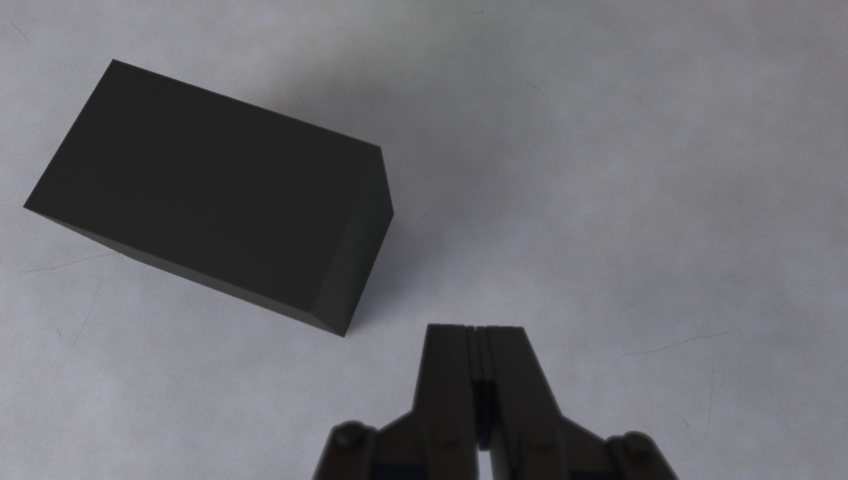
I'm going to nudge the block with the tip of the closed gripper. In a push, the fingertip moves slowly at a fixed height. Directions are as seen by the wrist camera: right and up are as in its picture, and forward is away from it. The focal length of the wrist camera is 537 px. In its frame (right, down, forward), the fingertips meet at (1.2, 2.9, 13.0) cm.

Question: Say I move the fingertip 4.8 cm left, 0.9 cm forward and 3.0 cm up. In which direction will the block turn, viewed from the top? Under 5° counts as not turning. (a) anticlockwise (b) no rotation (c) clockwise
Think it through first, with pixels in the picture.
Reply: The push goes from (473, 358) to (284, 235).
In the picture, it goes mostly left.
The center of mass is at (239, 211). Projected to the push's height, it's at (223, 196).
The push's line passes through the center of mass.
Pushing left, through the center of mass, slides it with almost no turn.
Answer: b

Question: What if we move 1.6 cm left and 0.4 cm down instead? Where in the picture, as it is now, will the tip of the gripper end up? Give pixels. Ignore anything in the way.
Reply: (407, 375)

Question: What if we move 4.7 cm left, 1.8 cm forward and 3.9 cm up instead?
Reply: (296, 202)

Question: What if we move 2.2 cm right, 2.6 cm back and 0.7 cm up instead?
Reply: (600, 350)
